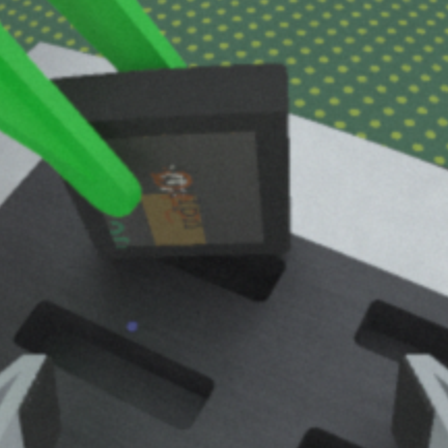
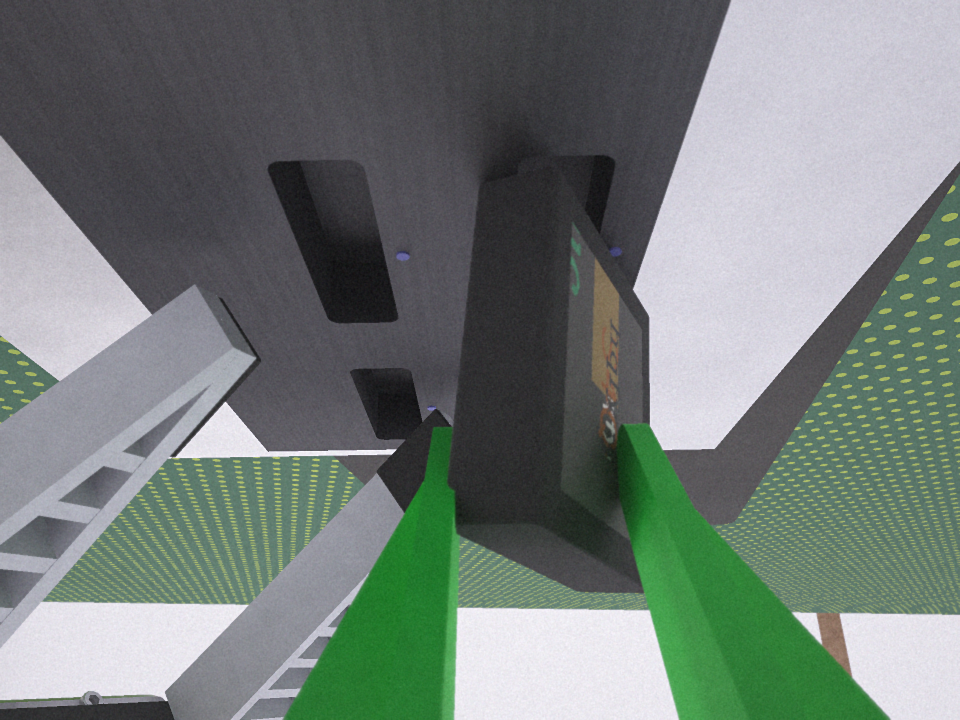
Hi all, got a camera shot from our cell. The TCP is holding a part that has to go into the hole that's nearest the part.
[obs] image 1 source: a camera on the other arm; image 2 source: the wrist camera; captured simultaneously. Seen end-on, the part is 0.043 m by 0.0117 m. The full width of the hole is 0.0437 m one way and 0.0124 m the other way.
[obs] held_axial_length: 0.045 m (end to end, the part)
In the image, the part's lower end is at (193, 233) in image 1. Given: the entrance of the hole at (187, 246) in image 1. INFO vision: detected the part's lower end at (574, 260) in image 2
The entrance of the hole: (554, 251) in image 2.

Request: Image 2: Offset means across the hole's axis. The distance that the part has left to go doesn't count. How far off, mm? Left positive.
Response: -2.8 mm
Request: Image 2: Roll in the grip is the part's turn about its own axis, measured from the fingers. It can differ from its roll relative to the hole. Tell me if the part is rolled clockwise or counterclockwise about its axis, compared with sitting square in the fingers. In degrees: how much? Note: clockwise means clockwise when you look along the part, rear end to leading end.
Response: counterclockwise, 26 degrees
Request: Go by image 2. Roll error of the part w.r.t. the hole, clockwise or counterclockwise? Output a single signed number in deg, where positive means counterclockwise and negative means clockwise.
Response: 26
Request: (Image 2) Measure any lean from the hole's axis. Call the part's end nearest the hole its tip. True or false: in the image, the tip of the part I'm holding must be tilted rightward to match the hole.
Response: False
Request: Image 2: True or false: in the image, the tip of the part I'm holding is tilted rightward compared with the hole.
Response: True
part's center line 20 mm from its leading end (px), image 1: (180, 179)
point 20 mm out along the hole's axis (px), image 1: (179, 186)
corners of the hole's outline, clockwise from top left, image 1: (121, 196), (289, 262), (264, 305), (92, 233)
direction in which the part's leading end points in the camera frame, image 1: [0.09, 0.44, 0.89]
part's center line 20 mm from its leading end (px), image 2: (569, 382)
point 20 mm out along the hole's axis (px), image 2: (562, 372)
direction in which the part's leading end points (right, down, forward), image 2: [0.09, -0.90, 0.42]
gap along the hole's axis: 1.5 mm
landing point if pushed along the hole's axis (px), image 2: (573, 251)
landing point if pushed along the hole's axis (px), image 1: (194, 237)
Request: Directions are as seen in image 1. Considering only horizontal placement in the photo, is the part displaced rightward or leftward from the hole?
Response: It's displaced rightward.
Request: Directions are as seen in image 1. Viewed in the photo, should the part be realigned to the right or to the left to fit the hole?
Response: Left
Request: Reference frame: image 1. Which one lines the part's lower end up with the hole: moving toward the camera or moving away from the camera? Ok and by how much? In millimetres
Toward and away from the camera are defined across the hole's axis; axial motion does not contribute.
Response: toward, 2.3 mm
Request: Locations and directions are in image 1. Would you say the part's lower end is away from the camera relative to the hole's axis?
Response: yes
